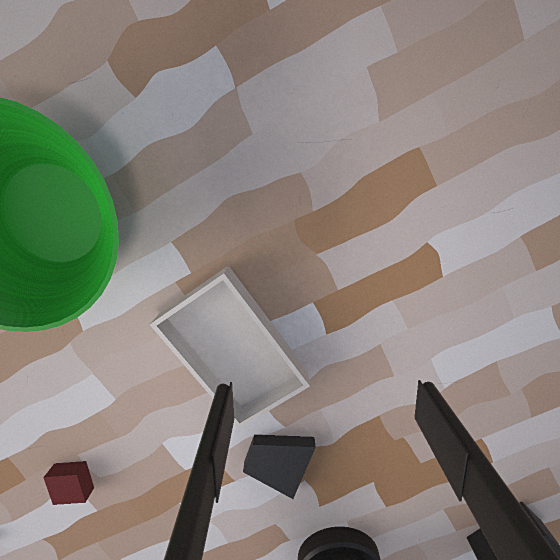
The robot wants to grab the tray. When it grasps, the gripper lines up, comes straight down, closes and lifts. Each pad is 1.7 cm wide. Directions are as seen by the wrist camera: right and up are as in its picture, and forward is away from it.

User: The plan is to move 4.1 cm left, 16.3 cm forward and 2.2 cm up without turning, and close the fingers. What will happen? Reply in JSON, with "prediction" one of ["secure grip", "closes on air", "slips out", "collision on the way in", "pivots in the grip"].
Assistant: {"prediction": "secure grip"}

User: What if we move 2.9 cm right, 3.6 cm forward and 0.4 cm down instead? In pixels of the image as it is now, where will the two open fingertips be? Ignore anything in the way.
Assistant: (303, 384) and (449, 382)

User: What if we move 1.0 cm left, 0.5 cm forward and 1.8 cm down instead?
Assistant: (211, 441) and (387, 440)

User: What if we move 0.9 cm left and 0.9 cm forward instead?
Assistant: (214, 392) and (386, 390)

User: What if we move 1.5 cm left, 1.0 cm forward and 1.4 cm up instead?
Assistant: (201, 359) and (371, 358)
